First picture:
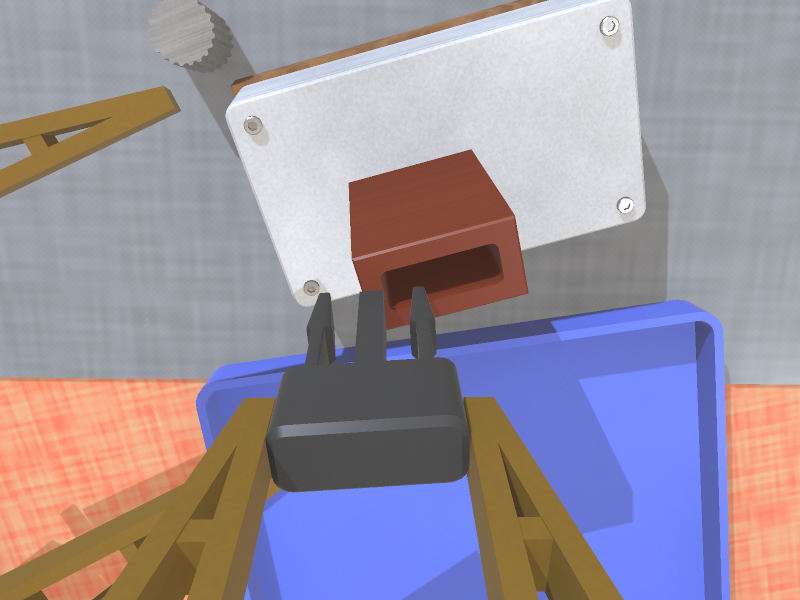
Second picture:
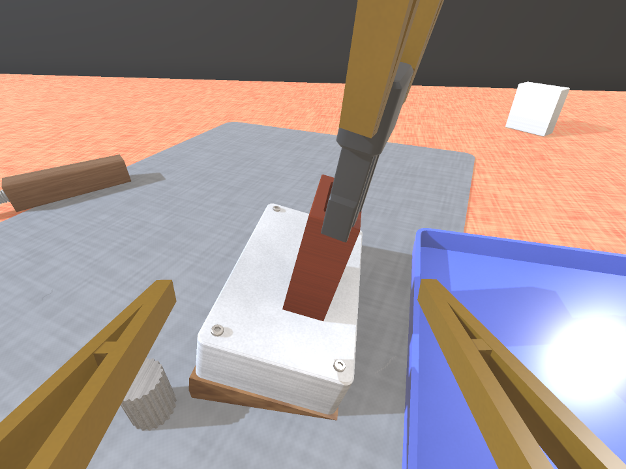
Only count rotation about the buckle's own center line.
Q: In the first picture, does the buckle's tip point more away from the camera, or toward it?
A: Away

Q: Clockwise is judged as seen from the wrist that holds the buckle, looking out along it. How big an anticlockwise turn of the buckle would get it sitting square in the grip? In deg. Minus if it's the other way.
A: -4

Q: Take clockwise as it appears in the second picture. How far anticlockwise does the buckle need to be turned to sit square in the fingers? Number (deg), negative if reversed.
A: -4

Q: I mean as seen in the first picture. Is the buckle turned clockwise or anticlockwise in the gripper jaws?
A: Anticlockwise
